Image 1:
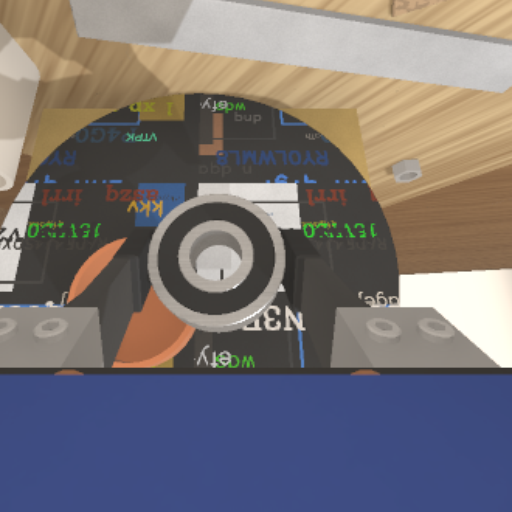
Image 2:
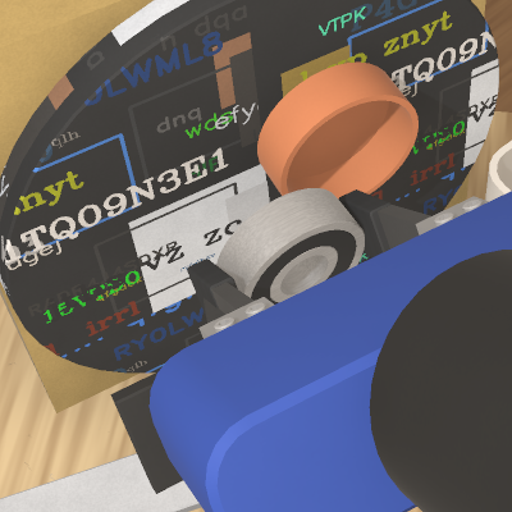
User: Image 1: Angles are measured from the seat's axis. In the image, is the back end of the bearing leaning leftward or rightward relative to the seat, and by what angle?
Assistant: Leftward, 4°
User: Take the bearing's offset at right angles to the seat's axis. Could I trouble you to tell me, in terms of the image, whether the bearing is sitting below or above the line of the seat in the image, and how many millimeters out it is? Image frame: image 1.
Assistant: Above, 8.2 mm
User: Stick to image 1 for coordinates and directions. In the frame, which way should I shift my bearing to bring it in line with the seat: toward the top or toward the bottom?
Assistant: bottom
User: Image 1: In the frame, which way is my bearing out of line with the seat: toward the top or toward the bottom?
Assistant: top
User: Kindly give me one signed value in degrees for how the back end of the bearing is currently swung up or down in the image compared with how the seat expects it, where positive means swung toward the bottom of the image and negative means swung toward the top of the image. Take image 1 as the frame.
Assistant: -2°
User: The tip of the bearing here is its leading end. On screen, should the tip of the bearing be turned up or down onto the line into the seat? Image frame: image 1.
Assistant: up
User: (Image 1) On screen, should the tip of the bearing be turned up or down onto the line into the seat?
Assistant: up
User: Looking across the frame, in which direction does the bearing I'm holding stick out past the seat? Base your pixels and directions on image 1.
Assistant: To the right.
